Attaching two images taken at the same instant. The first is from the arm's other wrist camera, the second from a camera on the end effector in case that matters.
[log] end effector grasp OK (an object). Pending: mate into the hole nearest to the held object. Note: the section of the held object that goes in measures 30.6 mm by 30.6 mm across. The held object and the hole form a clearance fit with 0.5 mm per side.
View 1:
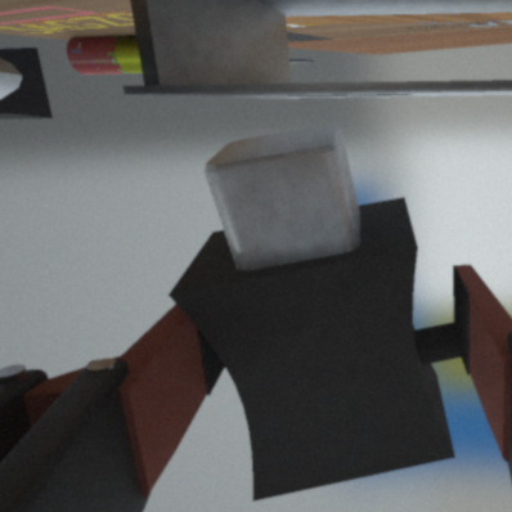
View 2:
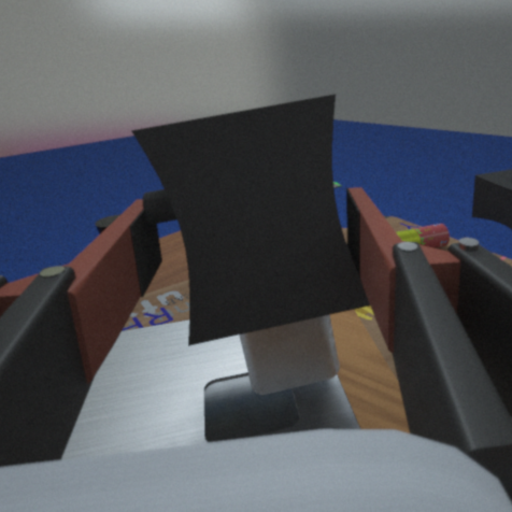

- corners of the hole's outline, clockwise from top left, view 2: (203, 381), (285, 364), (302, 424), (204, 448)

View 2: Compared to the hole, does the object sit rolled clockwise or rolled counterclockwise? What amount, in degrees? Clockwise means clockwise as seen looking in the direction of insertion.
clockwise, 9°
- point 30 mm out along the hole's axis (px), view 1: (352, 220)
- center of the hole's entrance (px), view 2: (249, 401)

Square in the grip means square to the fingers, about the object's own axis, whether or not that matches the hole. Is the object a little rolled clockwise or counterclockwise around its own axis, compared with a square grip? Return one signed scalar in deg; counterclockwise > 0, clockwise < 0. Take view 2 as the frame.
-1
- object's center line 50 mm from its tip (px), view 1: (324, 316)
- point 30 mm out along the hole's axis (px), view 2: (243, 329)

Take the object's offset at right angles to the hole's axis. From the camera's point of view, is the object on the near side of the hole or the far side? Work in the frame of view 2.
The far side.
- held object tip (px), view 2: (296, 362)
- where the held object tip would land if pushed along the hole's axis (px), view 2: (297, 387)

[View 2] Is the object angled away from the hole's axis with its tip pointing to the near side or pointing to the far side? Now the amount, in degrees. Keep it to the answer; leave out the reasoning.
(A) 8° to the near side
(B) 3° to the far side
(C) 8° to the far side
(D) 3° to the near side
A

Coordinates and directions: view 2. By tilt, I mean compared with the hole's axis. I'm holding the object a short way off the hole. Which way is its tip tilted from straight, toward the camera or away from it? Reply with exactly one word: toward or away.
toward
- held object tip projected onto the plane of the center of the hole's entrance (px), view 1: (272, 96)
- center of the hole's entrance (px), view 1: (344, 95)

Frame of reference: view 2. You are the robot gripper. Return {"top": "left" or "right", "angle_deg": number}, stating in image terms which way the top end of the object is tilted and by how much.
{"top": "left", "angle_deg": 8}
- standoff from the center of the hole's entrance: 10.8 mm
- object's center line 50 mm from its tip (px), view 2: (268, 233)
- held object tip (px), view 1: (277, 142)

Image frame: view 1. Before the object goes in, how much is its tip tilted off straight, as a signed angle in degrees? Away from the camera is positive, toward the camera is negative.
-6°

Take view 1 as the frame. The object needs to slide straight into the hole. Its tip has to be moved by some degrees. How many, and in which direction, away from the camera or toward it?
6 degrees, away from the camera.
